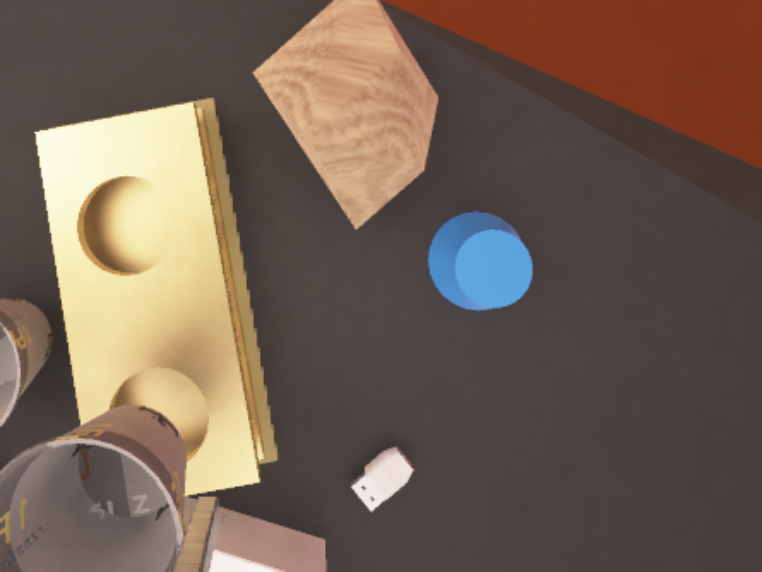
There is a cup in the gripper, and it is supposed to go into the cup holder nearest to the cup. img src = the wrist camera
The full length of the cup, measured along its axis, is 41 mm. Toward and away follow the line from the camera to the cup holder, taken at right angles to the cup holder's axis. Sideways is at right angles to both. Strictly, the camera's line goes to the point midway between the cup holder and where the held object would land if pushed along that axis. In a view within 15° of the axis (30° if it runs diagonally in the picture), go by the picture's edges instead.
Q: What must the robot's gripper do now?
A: It's lined up and straight, so push it straight in.

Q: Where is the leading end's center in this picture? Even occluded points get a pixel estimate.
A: (131, 461)

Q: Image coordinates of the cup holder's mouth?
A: (158, 419)

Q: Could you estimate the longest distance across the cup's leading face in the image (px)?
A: 114 px

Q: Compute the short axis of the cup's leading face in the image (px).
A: 109 px

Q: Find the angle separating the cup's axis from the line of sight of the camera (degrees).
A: 35°

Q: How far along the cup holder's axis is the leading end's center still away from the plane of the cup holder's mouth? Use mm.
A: 29 mm

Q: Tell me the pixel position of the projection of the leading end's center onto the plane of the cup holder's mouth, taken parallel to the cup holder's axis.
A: (158, 419)

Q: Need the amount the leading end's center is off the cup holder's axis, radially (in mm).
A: 0 mm

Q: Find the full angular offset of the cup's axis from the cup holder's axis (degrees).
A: 0°
